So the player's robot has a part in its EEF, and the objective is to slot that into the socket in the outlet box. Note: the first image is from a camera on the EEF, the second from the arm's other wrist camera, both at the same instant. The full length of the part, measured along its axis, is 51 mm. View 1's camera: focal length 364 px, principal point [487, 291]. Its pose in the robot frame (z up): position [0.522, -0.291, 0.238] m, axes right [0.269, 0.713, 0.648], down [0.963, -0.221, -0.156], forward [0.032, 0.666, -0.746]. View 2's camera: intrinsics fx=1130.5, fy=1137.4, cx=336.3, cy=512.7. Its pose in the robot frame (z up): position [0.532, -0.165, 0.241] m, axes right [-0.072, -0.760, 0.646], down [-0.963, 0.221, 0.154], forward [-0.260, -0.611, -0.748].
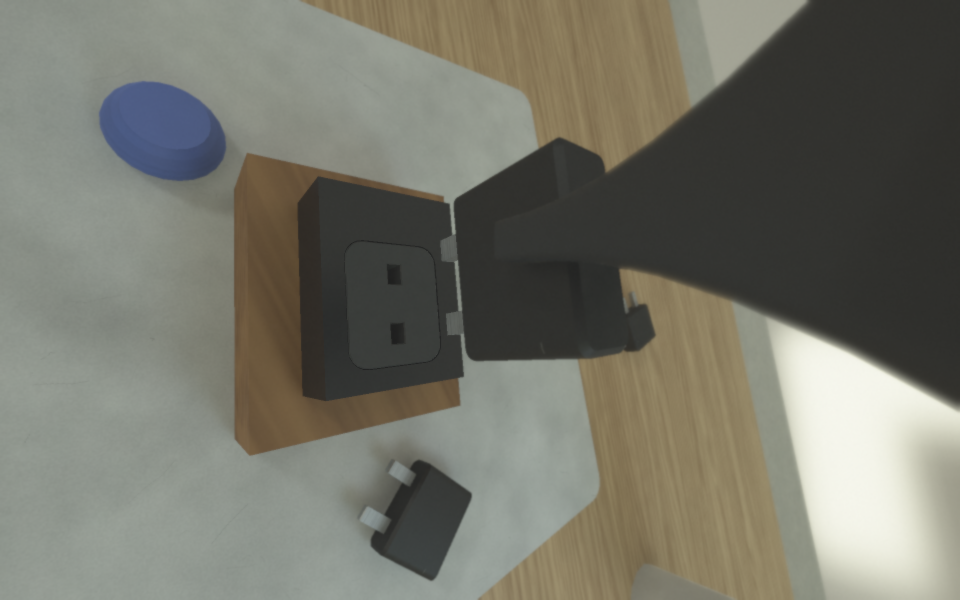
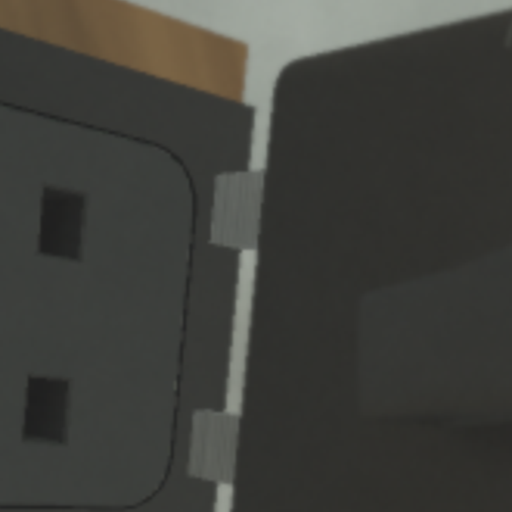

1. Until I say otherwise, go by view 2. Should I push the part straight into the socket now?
Yes. It's lined up and straight, so slide it straight in.
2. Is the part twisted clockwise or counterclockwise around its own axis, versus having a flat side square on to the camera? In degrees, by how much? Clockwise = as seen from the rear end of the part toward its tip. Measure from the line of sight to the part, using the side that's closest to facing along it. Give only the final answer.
clockwise, 4°
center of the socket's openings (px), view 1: [396, 303]
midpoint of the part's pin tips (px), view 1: [448, 287]
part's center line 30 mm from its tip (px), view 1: [519, 267]
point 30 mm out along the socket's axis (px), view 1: [441, 290]
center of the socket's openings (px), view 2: [55, 317]
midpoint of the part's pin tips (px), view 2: [216, 329]
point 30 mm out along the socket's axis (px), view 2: [193, 325]
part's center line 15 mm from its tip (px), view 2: [313, 335]
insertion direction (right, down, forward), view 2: [-0.65, -0.15, 0.75]
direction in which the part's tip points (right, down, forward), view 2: [-0.65, -0.15, 0.75]
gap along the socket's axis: 3.40 cm
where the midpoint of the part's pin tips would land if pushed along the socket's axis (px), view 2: [54, 319]
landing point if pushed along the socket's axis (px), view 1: [396, 302]
